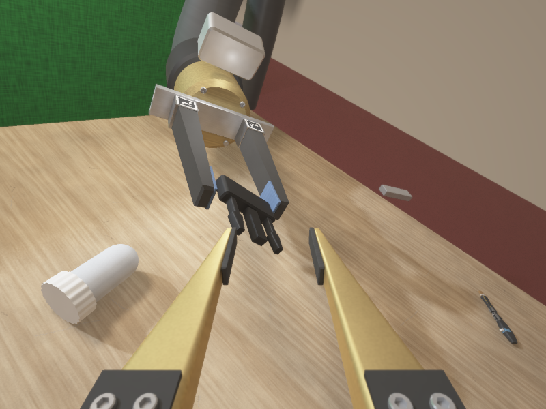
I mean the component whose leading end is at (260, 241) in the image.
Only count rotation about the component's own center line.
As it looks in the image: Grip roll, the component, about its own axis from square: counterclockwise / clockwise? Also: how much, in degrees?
20° clockwise
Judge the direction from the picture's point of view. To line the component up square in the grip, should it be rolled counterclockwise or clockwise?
Counterclockwise
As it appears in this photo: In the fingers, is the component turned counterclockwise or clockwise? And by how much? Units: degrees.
20° clockwise
